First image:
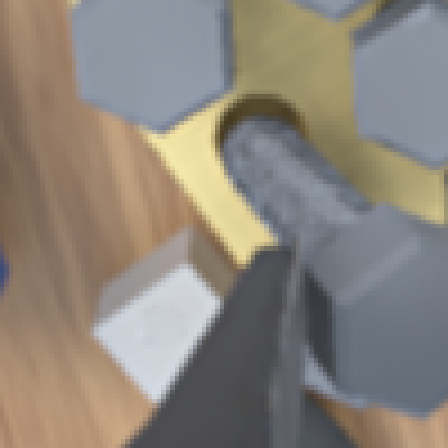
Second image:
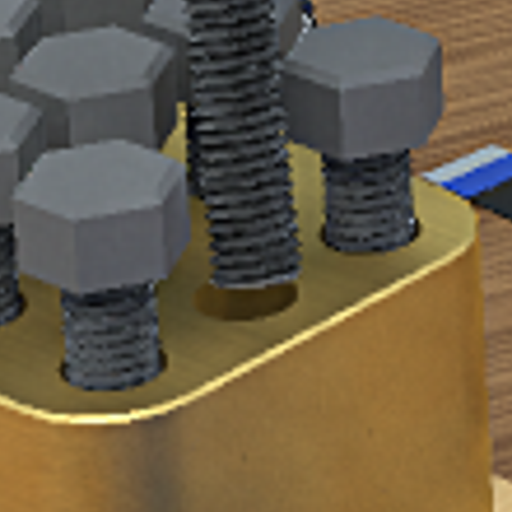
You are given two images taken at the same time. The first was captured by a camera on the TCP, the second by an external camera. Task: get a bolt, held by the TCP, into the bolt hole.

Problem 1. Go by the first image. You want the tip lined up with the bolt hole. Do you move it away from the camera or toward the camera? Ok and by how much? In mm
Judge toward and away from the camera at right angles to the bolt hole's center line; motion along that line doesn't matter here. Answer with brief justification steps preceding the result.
The first image: tip at [261, 155], bolt hole at [261, 139]
The second image: tip at [258, 279], bolt hole at [245, 296]
Let g be the gap along the axis, d the offset away from the first image's camera, and s the offset to the right in the first image
s ≈ 0.0 mm
In the first image it looks 1.9 mm out along the axis: 0.29 g + 0.96 d = 1.9
In the second image it looks 1.7 mm out along the axis: 0.89 g + 0.06 d + 0.46 s = 1.7
Solving: g = 1.8 mm, d = 1.4 mm
Answer: Toward, 1.4 mm
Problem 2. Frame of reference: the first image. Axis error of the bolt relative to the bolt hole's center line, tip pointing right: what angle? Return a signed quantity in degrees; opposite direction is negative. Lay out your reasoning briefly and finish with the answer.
Tip at [261, 155]
50 mm back along its center line: [414, 322]
If it were straight, that would be at [258, 333]
The difference has a component of 156.9 px right
At about 11.56 px/mm, that's 156.9 / 11.56 = 13.6 mm
Its back end leans asin(13.6 / 50) = 16° that way, so its tip points left
Answer: -16
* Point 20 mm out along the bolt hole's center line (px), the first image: [260, 194]
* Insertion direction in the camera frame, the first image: [-0.08, -0.32, 0.94]
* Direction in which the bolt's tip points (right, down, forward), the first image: [-0.35, -0.31, 0.88]
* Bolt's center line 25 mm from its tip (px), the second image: [233, 49]
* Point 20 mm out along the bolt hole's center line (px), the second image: [234, 127]
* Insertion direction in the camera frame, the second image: [-0.01, 0.94, 0.35]
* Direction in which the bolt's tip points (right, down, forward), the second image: [0.09, 0.99, 0.10]
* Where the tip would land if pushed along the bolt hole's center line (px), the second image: [259, 294]
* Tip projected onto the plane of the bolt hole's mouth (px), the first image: [261, 150]
